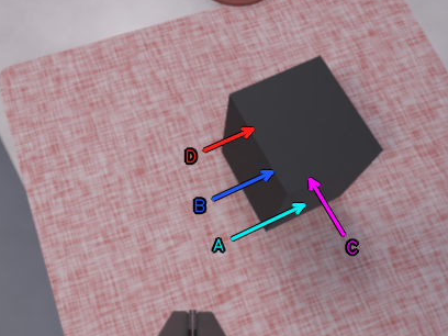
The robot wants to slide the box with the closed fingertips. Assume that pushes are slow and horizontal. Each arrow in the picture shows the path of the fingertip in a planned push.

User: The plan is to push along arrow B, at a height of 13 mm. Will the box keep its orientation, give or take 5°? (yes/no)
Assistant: yes
